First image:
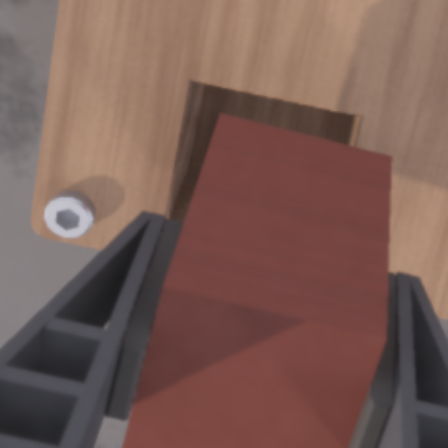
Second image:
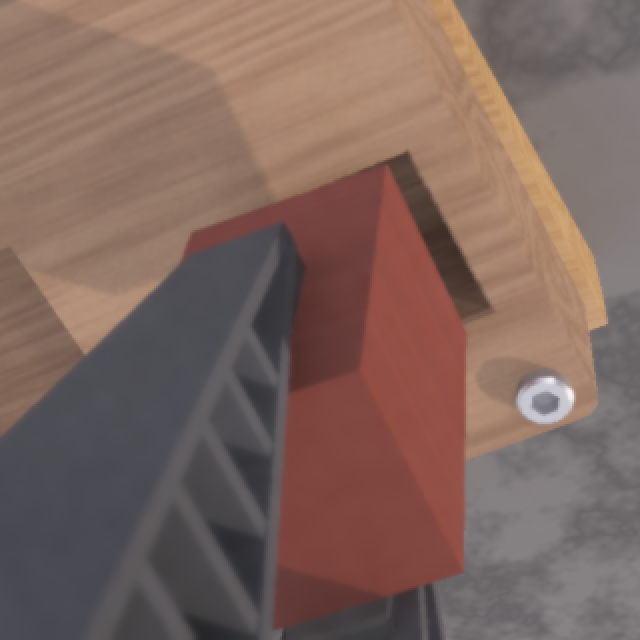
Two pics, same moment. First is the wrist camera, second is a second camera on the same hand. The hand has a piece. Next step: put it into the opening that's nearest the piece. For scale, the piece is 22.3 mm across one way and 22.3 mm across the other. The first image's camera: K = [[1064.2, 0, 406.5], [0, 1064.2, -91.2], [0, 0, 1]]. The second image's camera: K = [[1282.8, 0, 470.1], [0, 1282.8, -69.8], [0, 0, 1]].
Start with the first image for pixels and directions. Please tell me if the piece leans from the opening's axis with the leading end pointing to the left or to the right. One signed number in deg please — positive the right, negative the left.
-1

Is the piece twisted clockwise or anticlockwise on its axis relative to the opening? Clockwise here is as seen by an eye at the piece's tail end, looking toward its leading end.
Clockwise

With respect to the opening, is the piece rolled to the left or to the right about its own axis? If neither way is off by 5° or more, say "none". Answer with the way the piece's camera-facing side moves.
none

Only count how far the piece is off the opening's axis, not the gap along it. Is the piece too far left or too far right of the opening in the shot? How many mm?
Right, 4 mm

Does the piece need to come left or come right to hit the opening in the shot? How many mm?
Left, 4 mm
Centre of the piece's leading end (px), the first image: [285, 206]
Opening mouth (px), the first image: [261, 172]
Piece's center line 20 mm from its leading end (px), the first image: [265, 314]
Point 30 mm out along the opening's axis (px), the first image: [220, 327]
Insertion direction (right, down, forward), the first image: [0.02, -0.33, 0.94]
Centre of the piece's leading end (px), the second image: [331, 282]
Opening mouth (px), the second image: [359, 269]
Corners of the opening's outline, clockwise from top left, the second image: [223, 227], [405, 153], [491, 310], [315, 378]
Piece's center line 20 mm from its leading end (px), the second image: [308, 411]
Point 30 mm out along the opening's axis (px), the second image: [332, 465]
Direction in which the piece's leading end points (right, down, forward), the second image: [0.00, -0.33, 0.94]
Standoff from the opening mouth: 7 mm
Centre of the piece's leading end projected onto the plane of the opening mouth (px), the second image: [337, 243]
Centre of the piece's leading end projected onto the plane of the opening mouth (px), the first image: [292, 174]

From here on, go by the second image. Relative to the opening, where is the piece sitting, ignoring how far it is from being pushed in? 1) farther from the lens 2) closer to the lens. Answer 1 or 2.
2

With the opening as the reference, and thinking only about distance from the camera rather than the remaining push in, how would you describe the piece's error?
Closer to the camera than the target
